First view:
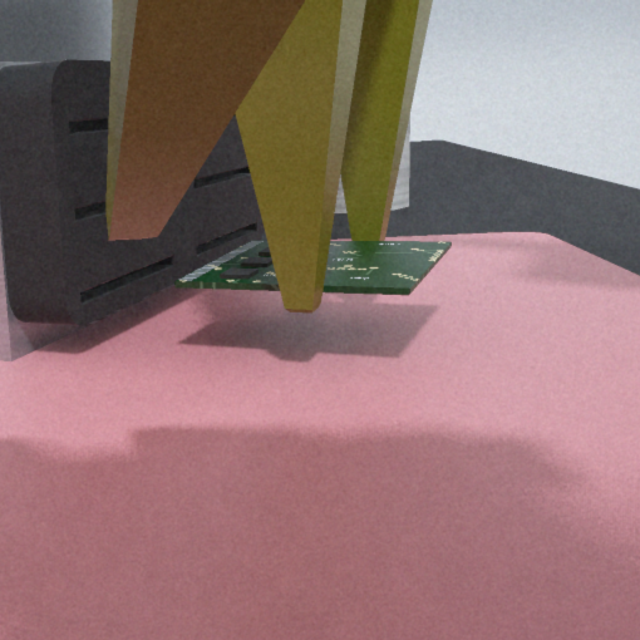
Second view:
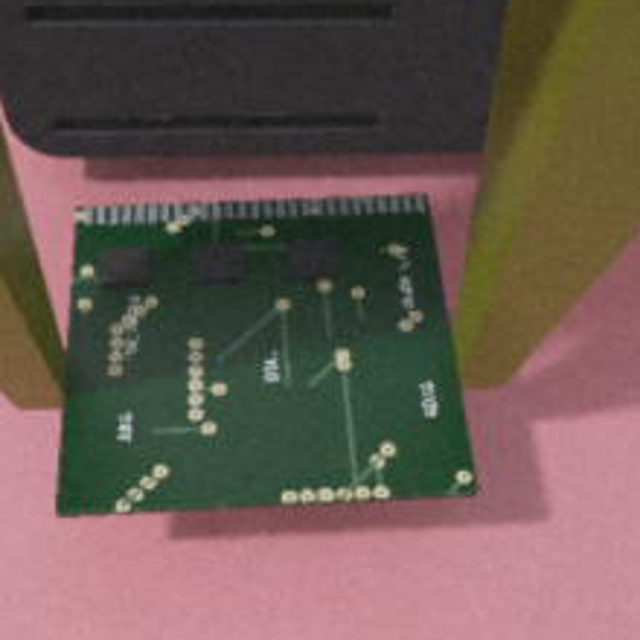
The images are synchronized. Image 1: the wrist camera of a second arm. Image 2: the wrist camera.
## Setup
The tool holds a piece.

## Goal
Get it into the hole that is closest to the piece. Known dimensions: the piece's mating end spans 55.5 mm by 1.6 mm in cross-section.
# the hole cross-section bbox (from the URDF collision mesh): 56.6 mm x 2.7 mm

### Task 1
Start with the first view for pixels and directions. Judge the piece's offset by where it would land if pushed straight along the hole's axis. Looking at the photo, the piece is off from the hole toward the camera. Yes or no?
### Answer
No
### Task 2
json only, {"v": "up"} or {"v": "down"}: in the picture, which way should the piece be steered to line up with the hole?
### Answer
{"v": "down"}
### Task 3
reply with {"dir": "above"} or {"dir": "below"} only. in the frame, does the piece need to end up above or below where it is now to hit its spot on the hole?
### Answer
{"dir": "below"}
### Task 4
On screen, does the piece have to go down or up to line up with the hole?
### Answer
Down
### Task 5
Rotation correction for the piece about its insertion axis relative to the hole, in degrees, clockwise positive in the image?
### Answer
+2
